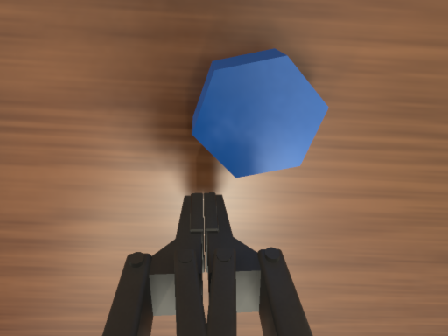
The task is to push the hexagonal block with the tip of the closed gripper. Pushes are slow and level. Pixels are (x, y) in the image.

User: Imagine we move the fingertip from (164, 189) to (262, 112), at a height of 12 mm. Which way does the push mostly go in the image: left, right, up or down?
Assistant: right

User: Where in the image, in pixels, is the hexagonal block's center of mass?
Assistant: (255, 112)

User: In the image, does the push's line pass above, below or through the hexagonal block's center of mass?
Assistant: Through it

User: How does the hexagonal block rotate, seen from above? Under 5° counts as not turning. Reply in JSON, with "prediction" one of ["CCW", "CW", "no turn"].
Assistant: {"prediction": "no turn"}
